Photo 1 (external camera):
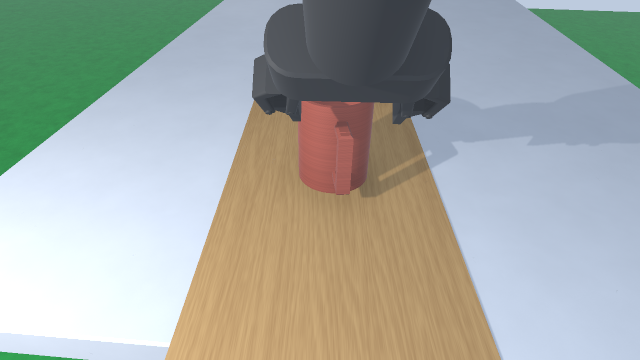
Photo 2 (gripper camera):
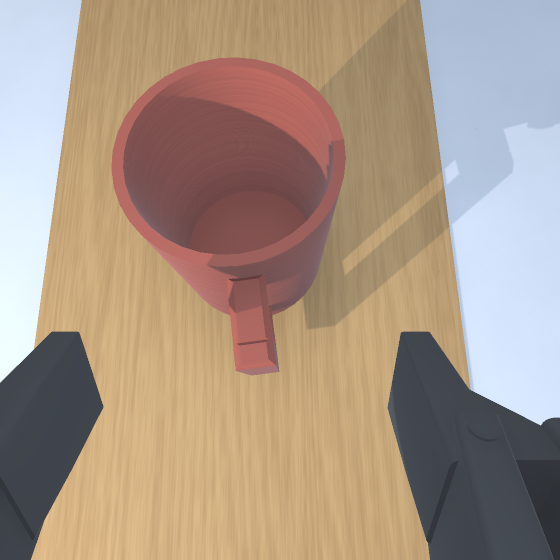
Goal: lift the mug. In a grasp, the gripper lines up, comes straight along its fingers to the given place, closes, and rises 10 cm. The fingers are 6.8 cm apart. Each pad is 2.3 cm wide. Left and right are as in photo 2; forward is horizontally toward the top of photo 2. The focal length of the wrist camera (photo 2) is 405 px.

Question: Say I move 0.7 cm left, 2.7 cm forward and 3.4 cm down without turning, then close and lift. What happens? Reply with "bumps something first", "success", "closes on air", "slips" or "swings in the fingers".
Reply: success

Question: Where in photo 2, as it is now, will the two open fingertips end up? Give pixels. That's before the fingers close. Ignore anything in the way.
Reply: (128, 290) and (337, 290)

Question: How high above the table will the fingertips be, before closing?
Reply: 6.9 cm

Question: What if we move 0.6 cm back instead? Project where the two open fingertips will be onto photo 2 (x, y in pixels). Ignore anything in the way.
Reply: (89, 397) and (395, 398)

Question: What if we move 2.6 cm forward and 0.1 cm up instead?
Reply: (103, 263) and (386, 262)

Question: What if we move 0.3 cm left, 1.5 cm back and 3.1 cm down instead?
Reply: (124, 428) and (358, 429)

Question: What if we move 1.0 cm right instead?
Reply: (135, 372) and (437, 372)

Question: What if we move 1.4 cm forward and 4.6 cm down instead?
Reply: (158, 335) and (356, 336)

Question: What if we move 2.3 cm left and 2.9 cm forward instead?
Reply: (12, 252) and (288, 251)

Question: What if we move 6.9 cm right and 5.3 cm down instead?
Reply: (358, 377) and (554, 377)
